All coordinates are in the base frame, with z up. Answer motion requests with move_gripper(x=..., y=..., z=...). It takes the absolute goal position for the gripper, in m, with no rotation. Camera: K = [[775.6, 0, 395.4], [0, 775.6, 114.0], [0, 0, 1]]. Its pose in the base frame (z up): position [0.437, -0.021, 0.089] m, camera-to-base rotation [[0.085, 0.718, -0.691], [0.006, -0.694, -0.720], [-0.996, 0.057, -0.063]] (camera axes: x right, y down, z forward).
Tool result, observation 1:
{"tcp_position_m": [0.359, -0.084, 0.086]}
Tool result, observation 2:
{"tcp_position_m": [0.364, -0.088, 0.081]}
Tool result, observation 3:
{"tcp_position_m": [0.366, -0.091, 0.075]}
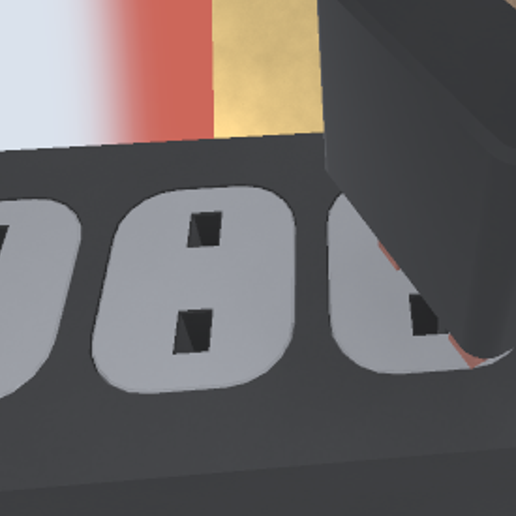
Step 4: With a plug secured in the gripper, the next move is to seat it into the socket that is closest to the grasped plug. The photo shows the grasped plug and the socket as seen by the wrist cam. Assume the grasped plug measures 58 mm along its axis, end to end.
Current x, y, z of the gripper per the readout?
[0.366, -0.091, 0.075]

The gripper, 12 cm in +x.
move_gripper(x=0.486, y=-0.091, z=0.075)
